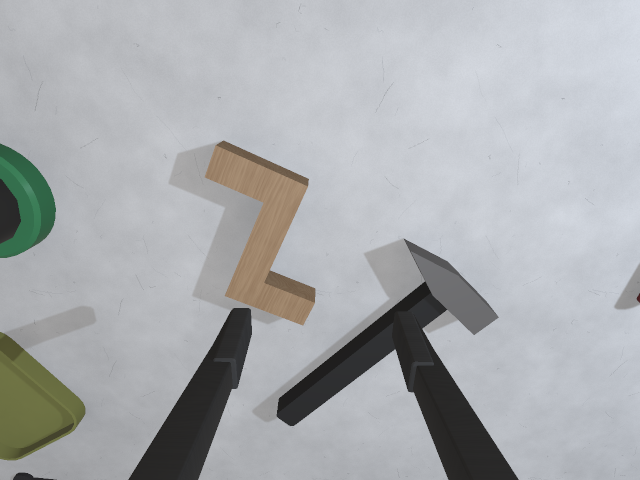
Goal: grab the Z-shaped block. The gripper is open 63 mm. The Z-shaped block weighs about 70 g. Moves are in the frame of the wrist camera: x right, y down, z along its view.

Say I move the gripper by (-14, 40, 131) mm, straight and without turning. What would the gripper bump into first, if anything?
Nothing

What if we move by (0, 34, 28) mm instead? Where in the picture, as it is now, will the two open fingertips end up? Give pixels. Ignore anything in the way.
(261, 375) and (382, 378)

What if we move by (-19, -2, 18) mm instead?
(220, 309) and (347, 312)

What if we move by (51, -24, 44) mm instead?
(357, 261) and (468, 264)

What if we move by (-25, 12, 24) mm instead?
(211, 333) and (334, 336)

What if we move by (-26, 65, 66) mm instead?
(229, 402) and (330, 404)

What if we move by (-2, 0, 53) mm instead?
(265, 301) and (372, 303)

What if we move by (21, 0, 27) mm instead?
(302, 309) and (423, 312)
